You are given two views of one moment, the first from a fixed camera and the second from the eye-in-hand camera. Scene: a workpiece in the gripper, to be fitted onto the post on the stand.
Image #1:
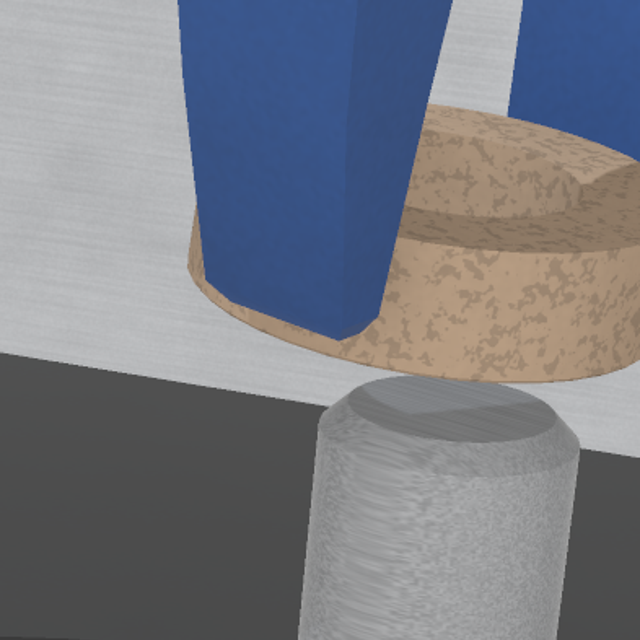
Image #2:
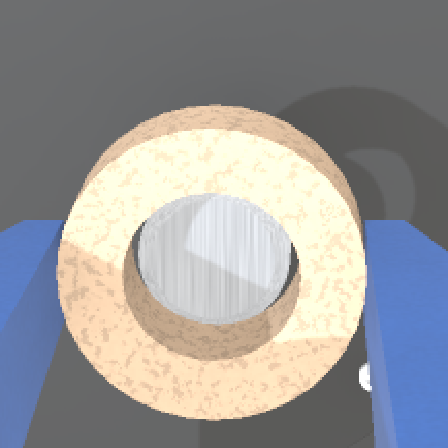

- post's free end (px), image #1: (451, 408)
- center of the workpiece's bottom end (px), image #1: (421, 296)
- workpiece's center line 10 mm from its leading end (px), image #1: (444, 171)
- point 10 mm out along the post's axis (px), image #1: (465, 282)
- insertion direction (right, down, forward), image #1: [-0.04, 0.93, 0.38]
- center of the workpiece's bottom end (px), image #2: (216, 245)
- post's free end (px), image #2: (213, 259)
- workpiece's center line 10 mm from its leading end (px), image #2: (211, 277)
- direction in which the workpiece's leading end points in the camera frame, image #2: [0.00, -0.23, 0.97]
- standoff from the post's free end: 7.7 mm
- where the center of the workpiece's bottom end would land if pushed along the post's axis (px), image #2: (220, 227)
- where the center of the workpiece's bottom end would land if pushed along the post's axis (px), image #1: (411, 392)
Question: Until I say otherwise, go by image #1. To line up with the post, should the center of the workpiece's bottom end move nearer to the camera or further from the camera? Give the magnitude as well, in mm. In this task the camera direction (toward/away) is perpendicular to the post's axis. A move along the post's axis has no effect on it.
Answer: 2.9 mm nearer
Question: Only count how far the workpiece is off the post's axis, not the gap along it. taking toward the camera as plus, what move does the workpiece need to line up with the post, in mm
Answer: +2.9 mm
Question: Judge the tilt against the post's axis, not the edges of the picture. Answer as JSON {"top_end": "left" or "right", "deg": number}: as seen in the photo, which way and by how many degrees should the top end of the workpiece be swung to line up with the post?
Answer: {"top_end": "left", "deg": 4}
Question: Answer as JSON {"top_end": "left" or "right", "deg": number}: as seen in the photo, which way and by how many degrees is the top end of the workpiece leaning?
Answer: {"top_end": "right", "deg": 4}
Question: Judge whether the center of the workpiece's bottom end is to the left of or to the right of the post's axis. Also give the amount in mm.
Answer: 3.2 mm left
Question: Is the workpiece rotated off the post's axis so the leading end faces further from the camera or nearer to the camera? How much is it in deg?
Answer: 2° further
